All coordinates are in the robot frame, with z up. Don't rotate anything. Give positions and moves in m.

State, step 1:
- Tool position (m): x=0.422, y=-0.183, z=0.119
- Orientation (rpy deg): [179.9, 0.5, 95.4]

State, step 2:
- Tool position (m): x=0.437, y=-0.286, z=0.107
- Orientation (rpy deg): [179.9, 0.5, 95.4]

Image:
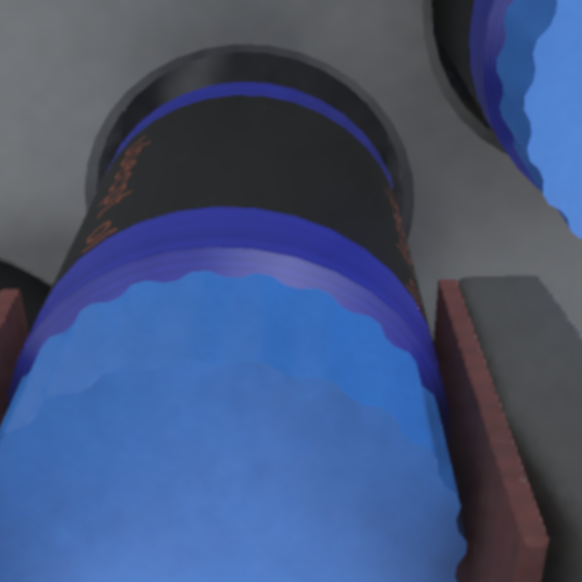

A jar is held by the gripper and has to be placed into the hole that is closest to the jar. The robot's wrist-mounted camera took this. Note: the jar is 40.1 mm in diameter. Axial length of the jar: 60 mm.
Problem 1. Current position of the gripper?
x=0.437, y=-0.286, z=0.107

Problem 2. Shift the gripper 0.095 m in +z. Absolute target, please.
x=0.437, y=-0.286, z=0.202

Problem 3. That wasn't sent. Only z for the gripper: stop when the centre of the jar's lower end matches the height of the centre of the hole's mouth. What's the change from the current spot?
x=0.000, y=0.000, z=-0.004
